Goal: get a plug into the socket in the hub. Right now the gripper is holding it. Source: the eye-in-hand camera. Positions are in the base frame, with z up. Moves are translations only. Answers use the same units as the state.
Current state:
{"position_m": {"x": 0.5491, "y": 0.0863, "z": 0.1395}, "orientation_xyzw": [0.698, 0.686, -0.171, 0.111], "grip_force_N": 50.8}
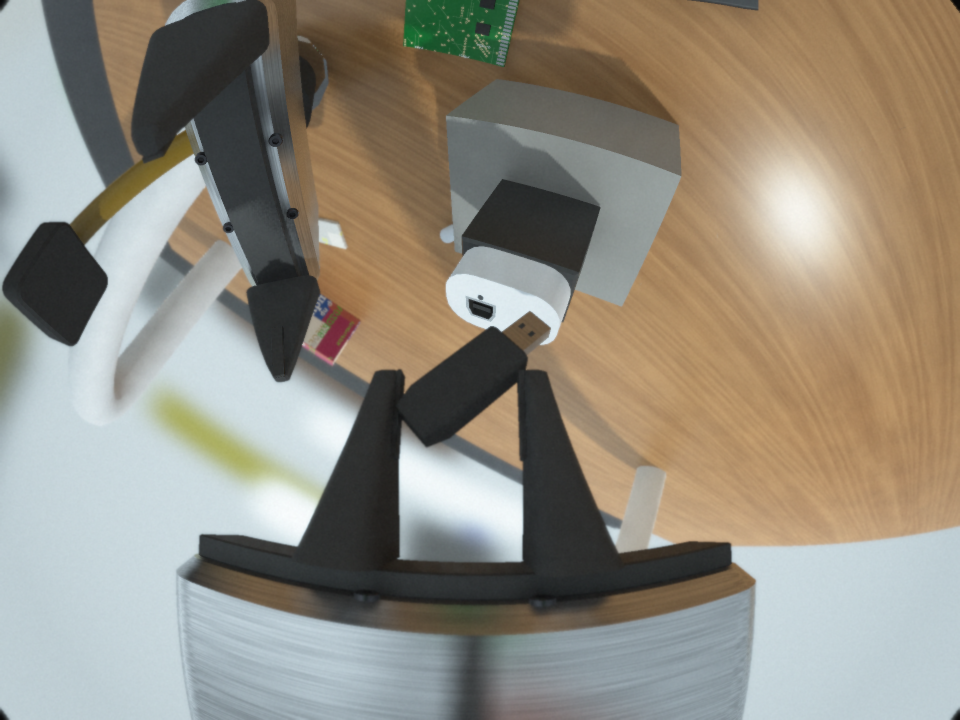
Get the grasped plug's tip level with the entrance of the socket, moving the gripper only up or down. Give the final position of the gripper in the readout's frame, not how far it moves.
{"x": 0.5491, "y": 0.0863, "z": 0.1303}
